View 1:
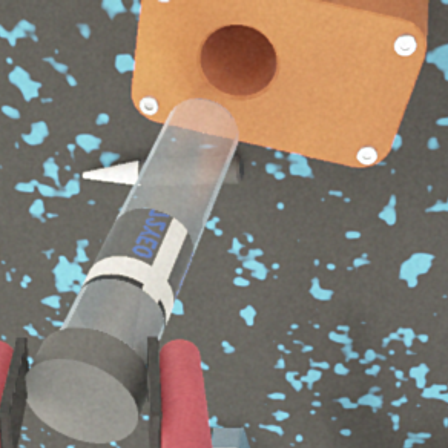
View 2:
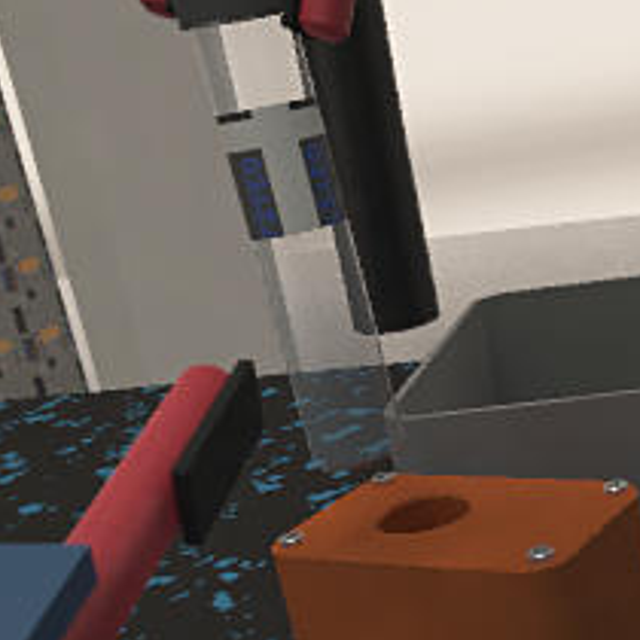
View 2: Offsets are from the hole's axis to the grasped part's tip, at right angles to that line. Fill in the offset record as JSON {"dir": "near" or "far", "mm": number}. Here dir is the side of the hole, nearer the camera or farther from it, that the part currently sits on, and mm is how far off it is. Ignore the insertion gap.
{"dir": "near", "mm": 5.2}

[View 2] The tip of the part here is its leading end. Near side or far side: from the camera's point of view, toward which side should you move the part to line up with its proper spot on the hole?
Far side

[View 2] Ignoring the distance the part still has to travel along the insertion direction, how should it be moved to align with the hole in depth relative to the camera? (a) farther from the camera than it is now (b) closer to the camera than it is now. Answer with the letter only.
a

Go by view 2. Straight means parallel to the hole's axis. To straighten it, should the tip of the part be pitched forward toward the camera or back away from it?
The tip should be pitched back away from the camera.

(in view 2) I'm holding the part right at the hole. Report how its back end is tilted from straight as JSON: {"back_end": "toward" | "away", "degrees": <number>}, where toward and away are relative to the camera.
{"back_end": "away", "degrees": 3}

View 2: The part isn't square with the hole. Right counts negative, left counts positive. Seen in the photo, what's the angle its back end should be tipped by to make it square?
-2°

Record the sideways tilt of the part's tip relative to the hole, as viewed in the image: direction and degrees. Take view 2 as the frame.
Right, 2°

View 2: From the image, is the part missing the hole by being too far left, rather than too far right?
Yes

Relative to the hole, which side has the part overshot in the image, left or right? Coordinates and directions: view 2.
Left
